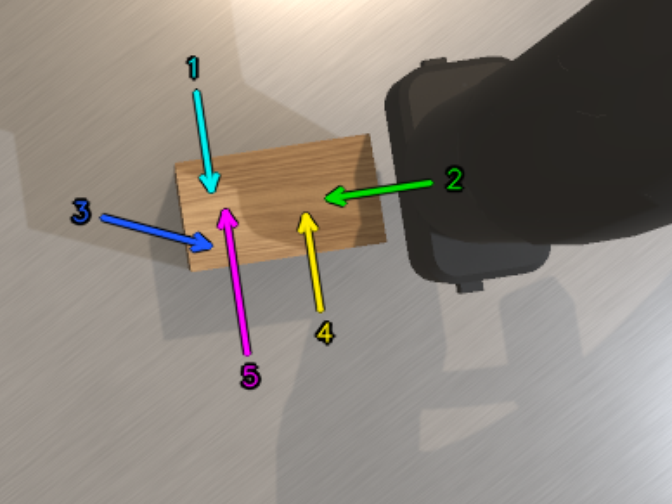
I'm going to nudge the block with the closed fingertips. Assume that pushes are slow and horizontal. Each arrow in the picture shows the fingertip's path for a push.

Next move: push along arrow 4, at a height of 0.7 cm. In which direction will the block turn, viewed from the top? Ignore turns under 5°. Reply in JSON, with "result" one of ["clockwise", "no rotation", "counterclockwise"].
{"result": "counterclockwise"}

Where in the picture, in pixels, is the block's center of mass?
(273, 205)

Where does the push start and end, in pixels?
From (320, 309) to (305, 215)
